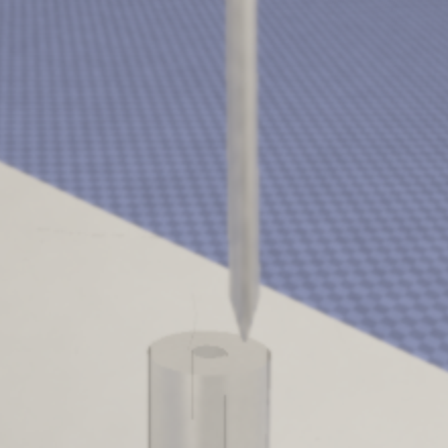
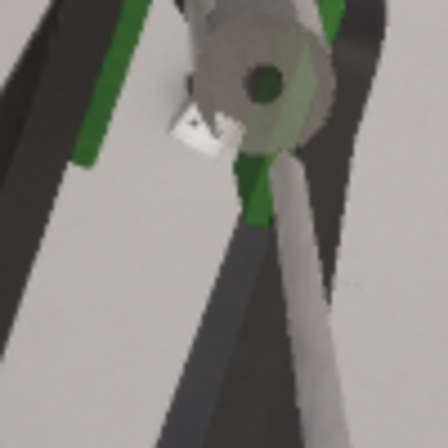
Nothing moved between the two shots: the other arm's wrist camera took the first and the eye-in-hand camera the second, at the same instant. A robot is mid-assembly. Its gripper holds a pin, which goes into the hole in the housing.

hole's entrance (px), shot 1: (209, 351)
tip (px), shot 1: (244, 340)
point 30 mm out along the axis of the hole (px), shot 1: (211, 8)
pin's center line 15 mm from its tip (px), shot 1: (242, 163)
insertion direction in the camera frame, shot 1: [0.00, 1.00, 0.07]
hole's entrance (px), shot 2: (264, 84)
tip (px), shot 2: (283, 152)
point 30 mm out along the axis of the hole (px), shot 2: (296, 268)
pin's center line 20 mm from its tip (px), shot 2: (301, 273)
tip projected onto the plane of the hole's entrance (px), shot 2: (281, 139)
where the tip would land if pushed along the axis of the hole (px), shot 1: (244, 367)
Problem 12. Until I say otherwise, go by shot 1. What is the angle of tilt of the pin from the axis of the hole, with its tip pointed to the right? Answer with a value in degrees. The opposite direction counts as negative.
1
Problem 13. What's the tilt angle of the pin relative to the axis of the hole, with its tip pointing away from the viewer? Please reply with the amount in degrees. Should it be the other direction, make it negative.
0
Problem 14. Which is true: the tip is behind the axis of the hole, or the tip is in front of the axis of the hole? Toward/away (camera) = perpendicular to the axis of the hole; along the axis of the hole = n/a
in front
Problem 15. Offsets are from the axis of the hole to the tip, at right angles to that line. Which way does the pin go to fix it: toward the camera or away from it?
Away from the camera, 3 mm.
